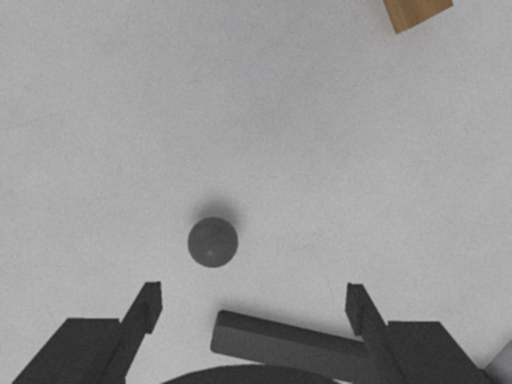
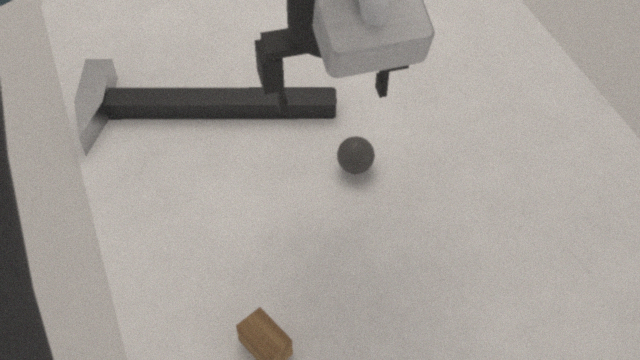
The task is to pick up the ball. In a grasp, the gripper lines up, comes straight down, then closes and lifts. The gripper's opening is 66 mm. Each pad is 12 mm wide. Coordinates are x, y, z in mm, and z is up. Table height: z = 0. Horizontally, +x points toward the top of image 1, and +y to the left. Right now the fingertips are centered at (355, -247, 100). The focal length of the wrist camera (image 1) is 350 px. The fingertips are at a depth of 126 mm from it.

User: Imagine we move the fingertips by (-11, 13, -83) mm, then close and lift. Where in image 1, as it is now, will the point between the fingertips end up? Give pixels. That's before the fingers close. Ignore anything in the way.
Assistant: (232, 235)

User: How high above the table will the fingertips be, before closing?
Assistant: 17 mm

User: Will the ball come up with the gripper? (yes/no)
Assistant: yes

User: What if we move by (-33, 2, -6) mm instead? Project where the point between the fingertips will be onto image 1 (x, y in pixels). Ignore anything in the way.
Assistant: (249, 361)

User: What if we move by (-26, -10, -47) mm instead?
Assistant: (273, 290)

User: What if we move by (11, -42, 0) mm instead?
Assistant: (372, 268)

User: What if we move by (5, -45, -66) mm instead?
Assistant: (337, 220)

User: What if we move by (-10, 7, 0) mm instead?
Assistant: (234, 318)

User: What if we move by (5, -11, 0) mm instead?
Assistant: (283, 283)

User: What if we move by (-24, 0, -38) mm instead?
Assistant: (254, 297)
